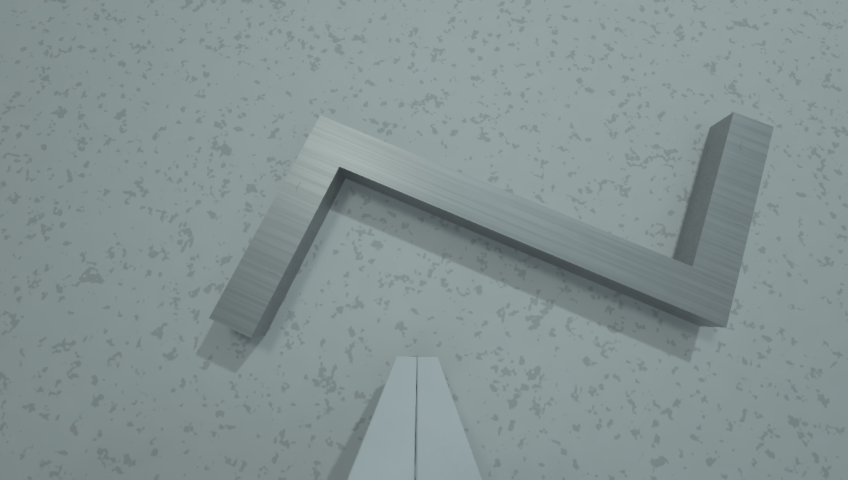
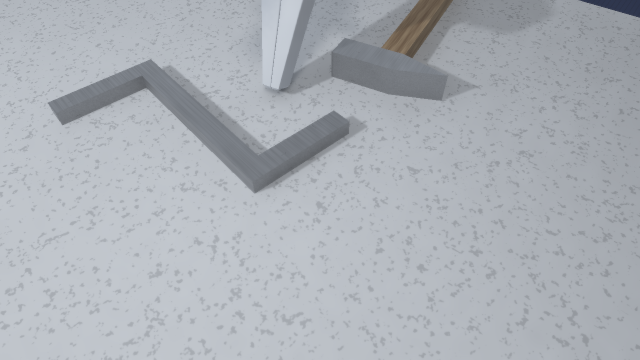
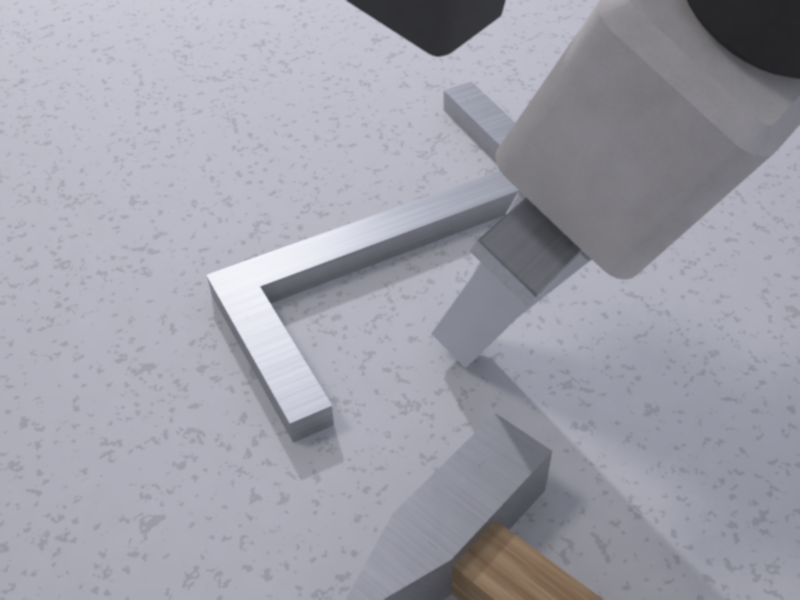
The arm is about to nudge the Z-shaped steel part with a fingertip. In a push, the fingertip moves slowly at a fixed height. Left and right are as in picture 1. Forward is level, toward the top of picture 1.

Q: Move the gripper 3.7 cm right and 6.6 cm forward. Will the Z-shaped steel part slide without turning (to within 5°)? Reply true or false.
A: true

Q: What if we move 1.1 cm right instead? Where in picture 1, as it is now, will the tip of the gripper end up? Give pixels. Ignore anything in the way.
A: (450, 378)
